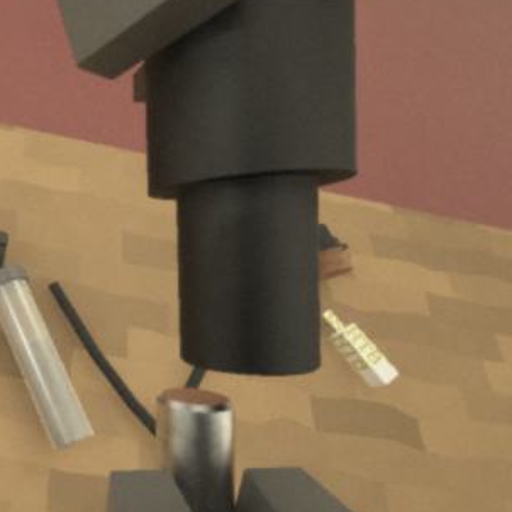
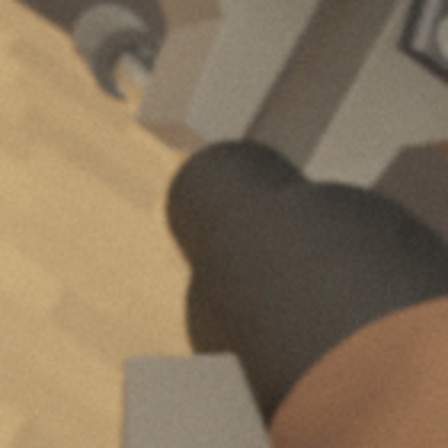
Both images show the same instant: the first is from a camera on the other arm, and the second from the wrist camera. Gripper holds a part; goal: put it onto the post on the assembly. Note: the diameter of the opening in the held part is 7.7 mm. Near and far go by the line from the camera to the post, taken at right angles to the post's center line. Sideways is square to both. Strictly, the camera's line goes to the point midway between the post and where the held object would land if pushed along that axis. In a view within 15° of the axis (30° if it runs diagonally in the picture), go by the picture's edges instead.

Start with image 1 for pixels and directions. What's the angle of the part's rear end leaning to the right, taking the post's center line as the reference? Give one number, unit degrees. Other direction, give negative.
-1
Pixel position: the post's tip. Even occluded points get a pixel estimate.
(194, 396)
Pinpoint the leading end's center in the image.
(245, 362)
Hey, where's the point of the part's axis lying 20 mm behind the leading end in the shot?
(241, 161)
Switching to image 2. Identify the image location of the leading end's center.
(233, 204)
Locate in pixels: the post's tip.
(266, 223)
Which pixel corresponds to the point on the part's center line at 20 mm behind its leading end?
(332, 327)
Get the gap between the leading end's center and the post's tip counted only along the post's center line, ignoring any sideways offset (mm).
3
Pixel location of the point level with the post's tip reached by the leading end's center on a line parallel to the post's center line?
(222, 190)
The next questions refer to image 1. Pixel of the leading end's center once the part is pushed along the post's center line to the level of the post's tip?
(245, 395)
